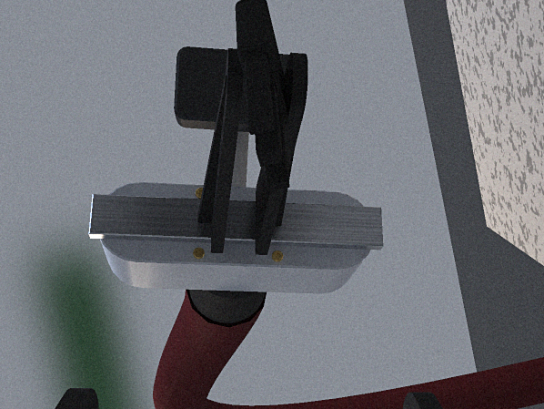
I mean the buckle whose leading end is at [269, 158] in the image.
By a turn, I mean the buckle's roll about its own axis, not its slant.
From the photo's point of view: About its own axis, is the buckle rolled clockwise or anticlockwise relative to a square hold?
anticlockwise
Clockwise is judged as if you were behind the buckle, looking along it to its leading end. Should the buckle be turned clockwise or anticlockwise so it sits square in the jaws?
anticlockwise
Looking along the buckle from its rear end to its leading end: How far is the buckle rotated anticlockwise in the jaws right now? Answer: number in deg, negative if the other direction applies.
-18
